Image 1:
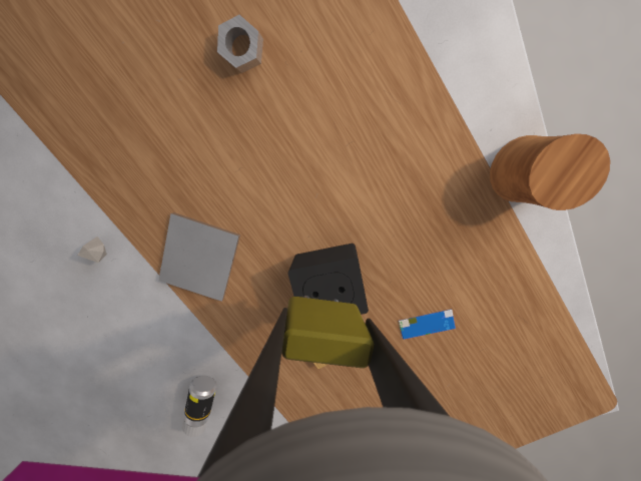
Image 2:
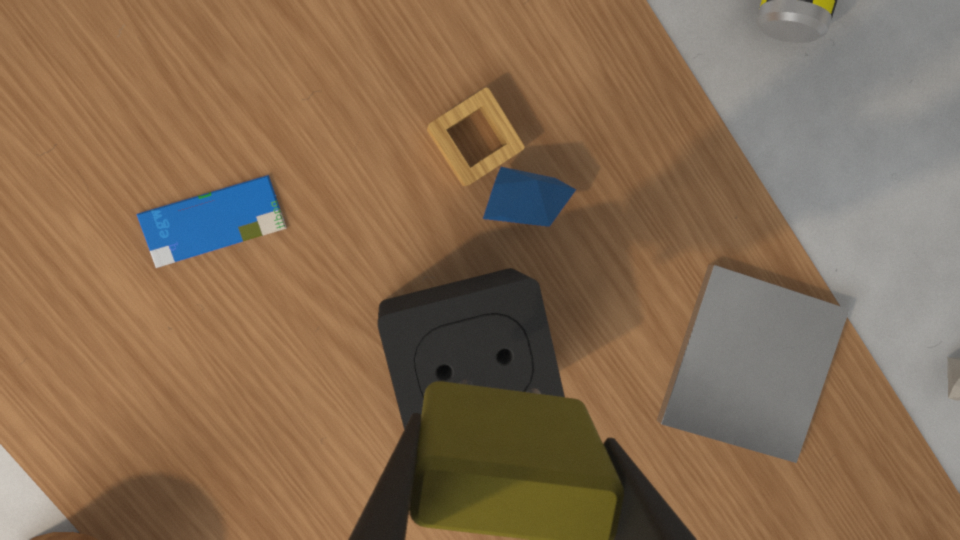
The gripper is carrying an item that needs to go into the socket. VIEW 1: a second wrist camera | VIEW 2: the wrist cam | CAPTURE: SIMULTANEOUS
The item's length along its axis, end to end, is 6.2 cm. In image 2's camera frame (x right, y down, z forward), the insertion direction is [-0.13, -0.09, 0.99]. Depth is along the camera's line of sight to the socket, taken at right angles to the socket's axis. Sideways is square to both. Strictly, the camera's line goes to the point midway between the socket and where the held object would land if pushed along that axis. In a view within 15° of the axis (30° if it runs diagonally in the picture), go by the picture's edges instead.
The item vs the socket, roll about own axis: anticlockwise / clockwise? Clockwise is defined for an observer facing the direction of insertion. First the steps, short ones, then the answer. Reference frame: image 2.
Across its leading end, its midline runs from [458, 385] to [540, 396]
Matched to the socket, that would run from [458, 399] to [540, 381]
So it's rolled about 21° clockwise
Final answer: Clockwise
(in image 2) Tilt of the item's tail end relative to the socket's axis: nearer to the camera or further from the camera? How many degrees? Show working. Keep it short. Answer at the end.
Leading end at [499, 390]
50 mm back along its center line: [513, 477]
If it were straight, that would be at [537, 453]
The difference has a component of 9.0 px further from the camera
At about 4.56 px/mm, that's 9.0 / 4.56 = 2.0 mm
Its tail end leans asin(2.0 / 50) = 2° that way, so its leading end points nearer to the camera
Final answer: 2 deg further
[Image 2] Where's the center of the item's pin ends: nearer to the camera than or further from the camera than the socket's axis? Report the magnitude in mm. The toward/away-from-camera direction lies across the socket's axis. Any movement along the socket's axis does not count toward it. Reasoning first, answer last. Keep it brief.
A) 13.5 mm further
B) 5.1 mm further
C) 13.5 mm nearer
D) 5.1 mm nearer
Image 2: leading end at [499, 390], socket at [474, 364]
Image 1: leading end at [320, 300], socket at [328, 292]
Let g be the gap along the axis, d the offset away from image 2's camera, and s the offset to the right in image 2
s ≈ 2.4 mm
In image 2 it looks 9.6 mm out along the axis: 0.25 g + 0.97 d - 0.02 s = 9.6
In image 1 it looks 5.2 mm out along the axis: 0.43 g - 0.77 d + 0.47 s = 5.2
Solving: g = 18.7 mm, d = 5.1 mm
Final answer: B
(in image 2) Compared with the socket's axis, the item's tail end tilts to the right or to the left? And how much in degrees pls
8 deg left
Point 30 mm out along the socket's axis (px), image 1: [327, 313]
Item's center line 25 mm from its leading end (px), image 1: [323, 316]
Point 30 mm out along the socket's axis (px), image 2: [489, 390]
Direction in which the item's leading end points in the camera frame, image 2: [-0.03, -0.19, 0.98]
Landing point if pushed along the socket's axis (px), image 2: [489, 374]
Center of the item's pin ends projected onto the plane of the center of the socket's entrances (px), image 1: [321, 288]
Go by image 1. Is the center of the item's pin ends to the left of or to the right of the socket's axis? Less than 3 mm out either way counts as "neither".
Left
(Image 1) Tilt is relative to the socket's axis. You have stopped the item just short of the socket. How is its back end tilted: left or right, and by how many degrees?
Right, 5°
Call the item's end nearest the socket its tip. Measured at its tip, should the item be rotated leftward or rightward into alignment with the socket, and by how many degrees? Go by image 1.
Rightward, 5°
